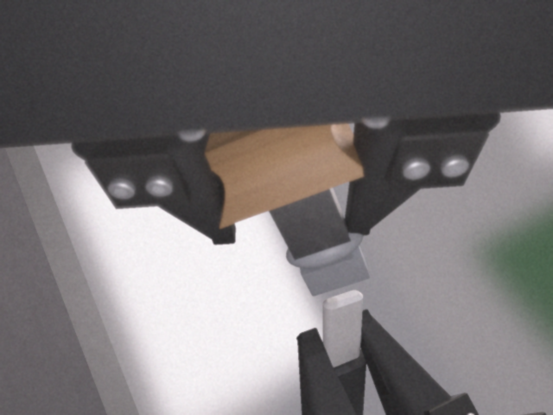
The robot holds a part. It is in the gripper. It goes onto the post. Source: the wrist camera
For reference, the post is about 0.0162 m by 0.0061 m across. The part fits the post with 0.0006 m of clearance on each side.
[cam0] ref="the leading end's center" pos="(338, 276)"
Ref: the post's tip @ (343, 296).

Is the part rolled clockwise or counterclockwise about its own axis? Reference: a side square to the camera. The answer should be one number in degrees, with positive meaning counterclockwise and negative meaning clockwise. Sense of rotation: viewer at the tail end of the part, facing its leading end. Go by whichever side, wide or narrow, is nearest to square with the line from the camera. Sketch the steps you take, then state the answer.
Across its leading end, its midline runs from (310, 285) to (367, 267)
Square to the camera, that would run from (311, 289) to (366, 264)
So it's rolled about 8° clockwise
Answer: -8
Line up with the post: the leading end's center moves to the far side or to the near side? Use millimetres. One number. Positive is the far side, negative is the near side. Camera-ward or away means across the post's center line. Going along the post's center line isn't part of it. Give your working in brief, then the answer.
Leading end at (338, 276), post at (343, 296)
Gap along the axis ≈ 9.3 mm
Pushed straight on, it lands at (338, 298)
Its miss has a component of 2.1 px to the near side
Scale that way ≈ 1.72 px/mm
Offset = 2.1 / 1.72 = 1.2 mm
Answer: +1.2
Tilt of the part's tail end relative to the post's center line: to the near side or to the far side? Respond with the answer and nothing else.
Near side
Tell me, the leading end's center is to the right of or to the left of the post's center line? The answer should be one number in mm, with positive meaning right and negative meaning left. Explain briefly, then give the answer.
Leading end at (338, 276), post at (343, 296)
Gap along the axis ≈ 9.3 mm
Pushed straight on, it lands at (338, 298)
Its miss has a component of 5.0 px left
Scale that way ≈ 2.78 px/mm
Offset = 5.0 / 2.78 = 1.8 mm
Answer: -1.8
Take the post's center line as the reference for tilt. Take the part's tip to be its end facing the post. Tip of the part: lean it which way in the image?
Left
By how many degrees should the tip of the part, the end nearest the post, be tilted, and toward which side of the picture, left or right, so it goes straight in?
18° to the left
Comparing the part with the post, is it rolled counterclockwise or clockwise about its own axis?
Clockwise
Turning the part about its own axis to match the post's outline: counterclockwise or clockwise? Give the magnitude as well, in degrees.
Counterclockwise, 24°
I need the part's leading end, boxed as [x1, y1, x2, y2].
[309, 257, 370, 297]
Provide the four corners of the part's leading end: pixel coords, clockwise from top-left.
(309, 275), (364, 257), (370, 278), (312, 297)
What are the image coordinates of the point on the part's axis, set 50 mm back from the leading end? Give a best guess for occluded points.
(285, 161)
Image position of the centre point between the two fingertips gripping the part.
(290, 231)
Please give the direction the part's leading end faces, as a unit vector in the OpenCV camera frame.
[0.38, 0.76, 0.53]
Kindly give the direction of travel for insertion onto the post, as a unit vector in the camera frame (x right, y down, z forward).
[0.04, 0.91, 0.42]
